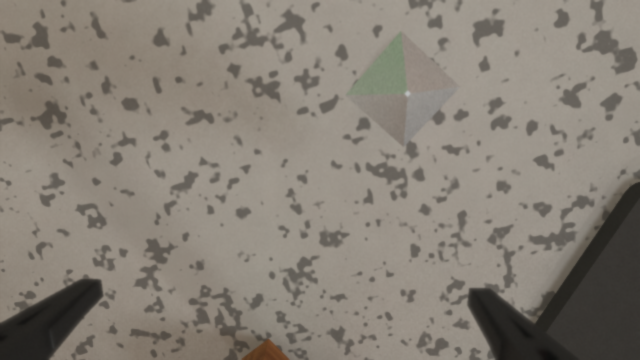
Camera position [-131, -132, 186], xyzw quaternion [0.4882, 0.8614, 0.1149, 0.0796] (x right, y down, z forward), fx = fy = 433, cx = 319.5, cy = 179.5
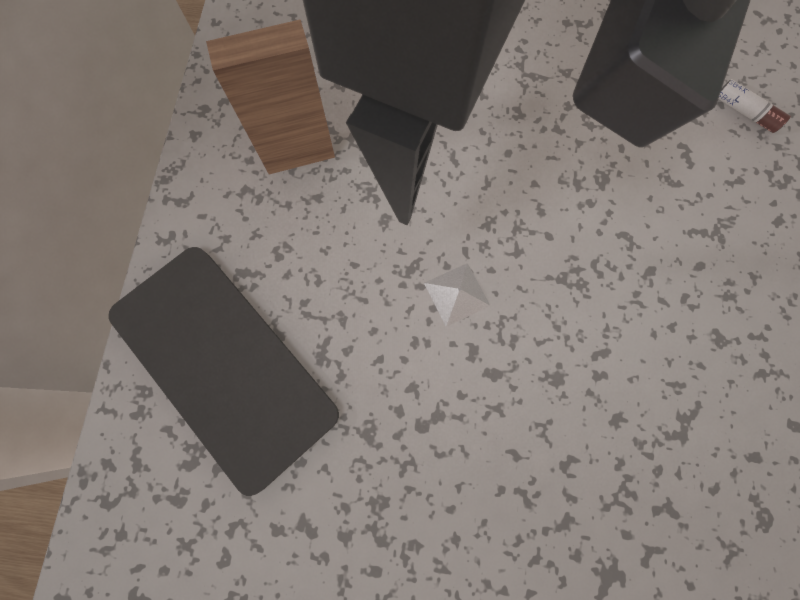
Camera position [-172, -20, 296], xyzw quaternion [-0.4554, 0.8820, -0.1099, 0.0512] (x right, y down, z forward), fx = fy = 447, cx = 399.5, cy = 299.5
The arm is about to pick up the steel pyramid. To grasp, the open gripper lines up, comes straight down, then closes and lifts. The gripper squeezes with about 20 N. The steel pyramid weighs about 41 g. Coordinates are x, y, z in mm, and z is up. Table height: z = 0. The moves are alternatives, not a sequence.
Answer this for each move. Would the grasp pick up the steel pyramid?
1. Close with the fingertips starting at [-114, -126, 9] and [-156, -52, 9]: No.
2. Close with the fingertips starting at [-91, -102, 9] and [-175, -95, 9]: No.
